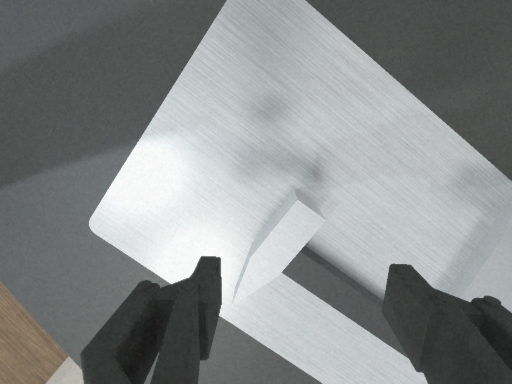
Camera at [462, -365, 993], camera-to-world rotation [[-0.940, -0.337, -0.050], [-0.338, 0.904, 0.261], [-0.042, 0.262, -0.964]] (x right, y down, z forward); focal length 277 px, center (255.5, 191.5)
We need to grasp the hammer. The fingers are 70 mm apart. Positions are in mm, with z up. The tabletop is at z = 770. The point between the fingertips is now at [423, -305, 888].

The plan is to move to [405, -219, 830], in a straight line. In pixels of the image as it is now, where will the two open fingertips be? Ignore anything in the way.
[223, 340] and [320, 345]

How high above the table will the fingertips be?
60 mm

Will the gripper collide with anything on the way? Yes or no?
No
